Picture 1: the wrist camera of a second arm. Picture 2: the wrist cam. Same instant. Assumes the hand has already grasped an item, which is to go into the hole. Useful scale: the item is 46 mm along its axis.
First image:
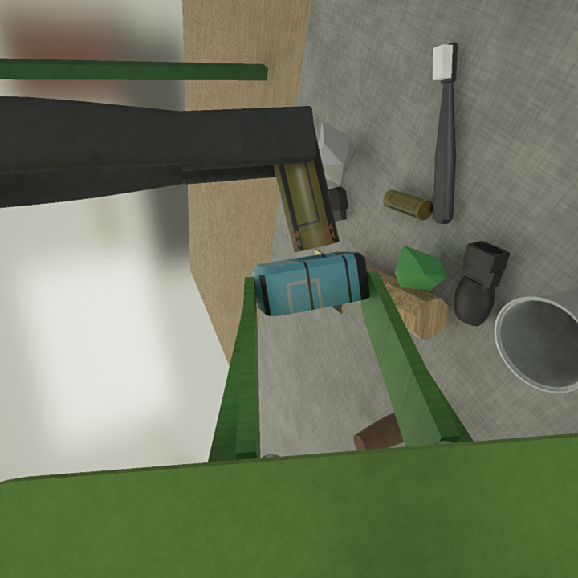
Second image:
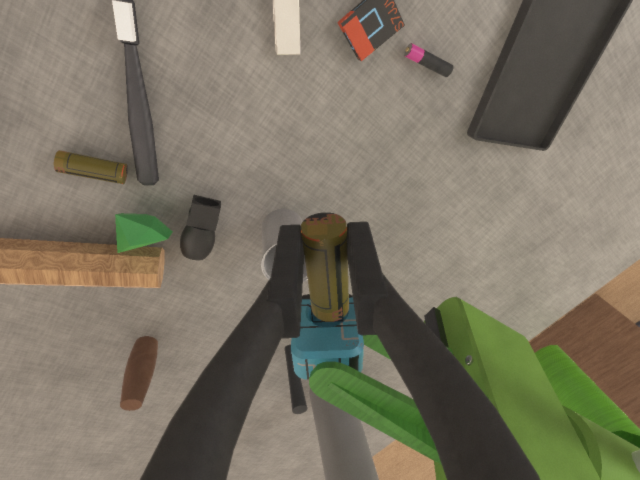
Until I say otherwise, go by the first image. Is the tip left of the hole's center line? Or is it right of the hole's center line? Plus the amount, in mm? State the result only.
Left, 0.4 mm
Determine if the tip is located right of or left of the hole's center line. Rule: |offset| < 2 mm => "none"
none
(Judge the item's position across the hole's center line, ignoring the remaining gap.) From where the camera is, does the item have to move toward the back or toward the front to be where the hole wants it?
back
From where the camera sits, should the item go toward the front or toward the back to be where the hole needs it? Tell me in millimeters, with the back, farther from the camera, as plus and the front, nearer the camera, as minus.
+1.8 mm
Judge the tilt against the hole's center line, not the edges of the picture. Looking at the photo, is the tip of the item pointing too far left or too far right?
It's pointing too far right.
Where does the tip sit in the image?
(316, 246)
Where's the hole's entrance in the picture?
(319, 256)
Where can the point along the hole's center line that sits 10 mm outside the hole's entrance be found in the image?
(315, 229)
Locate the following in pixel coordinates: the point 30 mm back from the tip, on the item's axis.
(297, 164)
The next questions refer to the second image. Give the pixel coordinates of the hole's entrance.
(327, 310)
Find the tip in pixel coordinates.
(330, 306)
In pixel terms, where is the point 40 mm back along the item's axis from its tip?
(324, 237)
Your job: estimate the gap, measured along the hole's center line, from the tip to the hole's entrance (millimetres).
3.7 mm
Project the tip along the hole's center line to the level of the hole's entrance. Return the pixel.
(330, 312)
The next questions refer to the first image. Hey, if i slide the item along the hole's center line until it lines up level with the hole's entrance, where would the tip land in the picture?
(318, 257)
